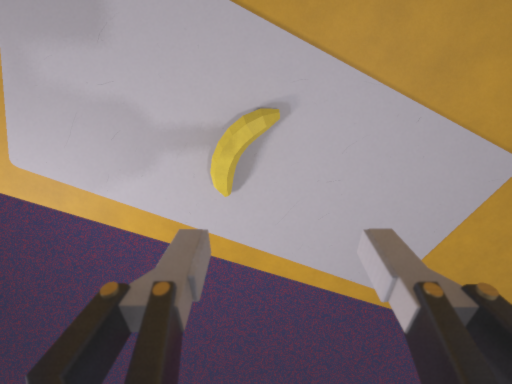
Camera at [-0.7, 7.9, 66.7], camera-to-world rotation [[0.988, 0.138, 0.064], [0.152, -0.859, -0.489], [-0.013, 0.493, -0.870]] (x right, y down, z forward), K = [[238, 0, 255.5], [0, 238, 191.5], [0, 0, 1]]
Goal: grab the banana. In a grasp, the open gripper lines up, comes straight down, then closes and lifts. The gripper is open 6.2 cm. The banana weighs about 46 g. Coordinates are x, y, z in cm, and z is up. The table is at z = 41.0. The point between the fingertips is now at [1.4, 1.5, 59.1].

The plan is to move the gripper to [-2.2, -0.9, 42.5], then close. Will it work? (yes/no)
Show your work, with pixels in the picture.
Open fingertips: [202, 149] and [261, 149]
Their height above the table: 1.5 cm
Way in: clear.
The fingers overlap it by 0.9 cm from their tips.
They meet a corner or a slope.
That's too steep for friction to hold.
Answer: no
